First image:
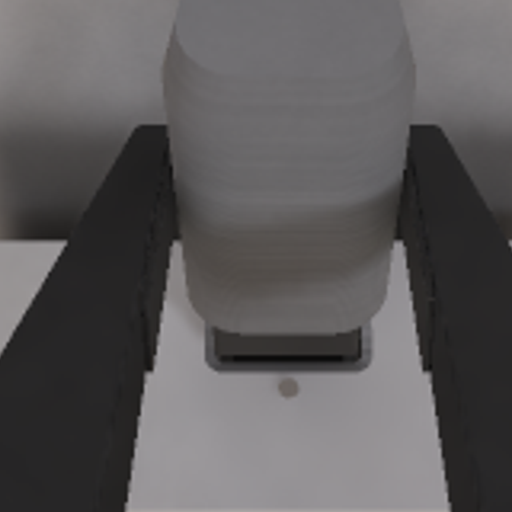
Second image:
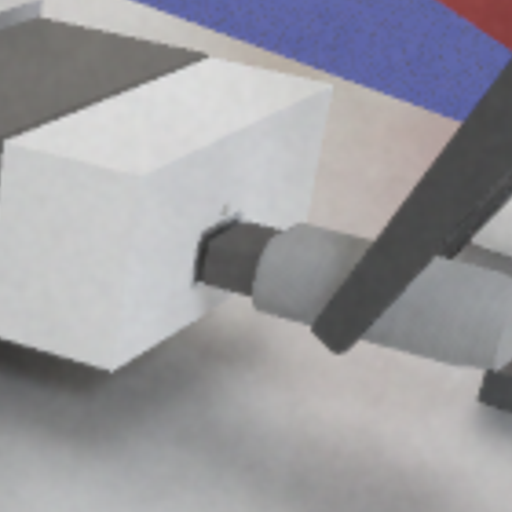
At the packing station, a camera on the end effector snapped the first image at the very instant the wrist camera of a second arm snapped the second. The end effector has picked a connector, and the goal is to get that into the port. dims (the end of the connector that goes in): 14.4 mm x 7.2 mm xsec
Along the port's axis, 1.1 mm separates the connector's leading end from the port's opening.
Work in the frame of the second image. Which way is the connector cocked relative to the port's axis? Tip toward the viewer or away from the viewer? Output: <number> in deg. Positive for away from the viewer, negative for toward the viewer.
0

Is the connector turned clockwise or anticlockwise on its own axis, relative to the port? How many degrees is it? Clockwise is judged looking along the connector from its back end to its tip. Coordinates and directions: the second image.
0°

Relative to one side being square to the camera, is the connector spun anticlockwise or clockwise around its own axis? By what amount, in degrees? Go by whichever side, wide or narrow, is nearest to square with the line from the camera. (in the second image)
19° anticlockwise
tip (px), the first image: [286, 324]
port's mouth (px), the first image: [288, 329]
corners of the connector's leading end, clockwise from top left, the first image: [216, 292], [356, 293], [358, 356], [214, 356]
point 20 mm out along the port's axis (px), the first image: [288, 227]
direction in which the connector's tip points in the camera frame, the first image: [-0.01, 0.56, 0.83]
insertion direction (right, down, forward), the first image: [0.00, 0.56, 0.83]
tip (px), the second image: [223, 251]
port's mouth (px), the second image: [217, 250]
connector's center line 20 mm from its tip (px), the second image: [342, 283]
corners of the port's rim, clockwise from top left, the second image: [200, 237], [240, 215], [232, 262], [192, 285]
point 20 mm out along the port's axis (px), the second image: [335, 281]
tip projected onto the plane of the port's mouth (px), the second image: [217, 250]
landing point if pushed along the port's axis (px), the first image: [286, 329]
